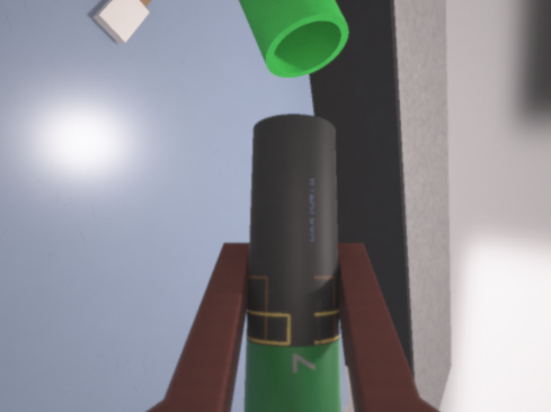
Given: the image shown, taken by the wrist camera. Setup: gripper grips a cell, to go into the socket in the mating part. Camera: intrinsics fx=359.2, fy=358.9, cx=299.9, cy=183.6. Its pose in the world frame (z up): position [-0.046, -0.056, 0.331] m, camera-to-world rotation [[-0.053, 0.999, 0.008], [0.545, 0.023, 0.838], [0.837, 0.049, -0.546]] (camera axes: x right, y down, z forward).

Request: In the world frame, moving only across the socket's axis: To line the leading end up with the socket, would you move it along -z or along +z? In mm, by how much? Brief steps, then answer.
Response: Move right ≈ 12.3 mm, along [-0.45, 0.39, 0.80]
Move to the far side ≈ 8.4 mm, along [0.19, 0.92, -0.34]
z: 12.3 × 0.8 + 8.4 × -0.34 = 7.0 mm
=> +z, 7.0 mm

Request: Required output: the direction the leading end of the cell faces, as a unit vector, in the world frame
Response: [-0.97, 0.17, -0.17]

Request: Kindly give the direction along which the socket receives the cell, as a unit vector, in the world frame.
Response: [-0.87, 0.00, -0.49]

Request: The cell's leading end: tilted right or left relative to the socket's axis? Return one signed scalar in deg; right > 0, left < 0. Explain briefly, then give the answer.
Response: Leading end at [294, 129]
50 mm back along its center line: [293, 337]
If it were straight, that would be at [375, 322]
The difference has a component of 81.2 px left
At about 4.41 px/mm, that's 81.2 / 4.41 = 18.4 mm
Its tail end leans asin(18.4 / 50) = 22° that way, so its leading end points right
=> 22

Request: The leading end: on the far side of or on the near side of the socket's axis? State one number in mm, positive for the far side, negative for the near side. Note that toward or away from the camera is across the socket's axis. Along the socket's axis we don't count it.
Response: -8.4

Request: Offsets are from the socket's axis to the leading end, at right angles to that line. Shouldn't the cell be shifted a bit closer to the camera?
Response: No

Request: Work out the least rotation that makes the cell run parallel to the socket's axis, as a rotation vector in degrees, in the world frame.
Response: [-5, -19, 9]
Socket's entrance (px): [307, 49]
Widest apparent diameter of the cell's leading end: 82 px
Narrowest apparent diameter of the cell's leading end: 31 px
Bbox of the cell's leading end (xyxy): [253, 112, 334, 143]
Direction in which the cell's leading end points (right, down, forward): [0.00, -0.97, 0.23]
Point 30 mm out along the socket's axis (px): [348, 136]
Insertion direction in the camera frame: [-0.37, -0.89, 0.26]
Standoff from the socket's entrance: 25.1 mm
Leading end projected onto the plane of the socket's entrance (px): [261, 52]
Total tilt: 22°
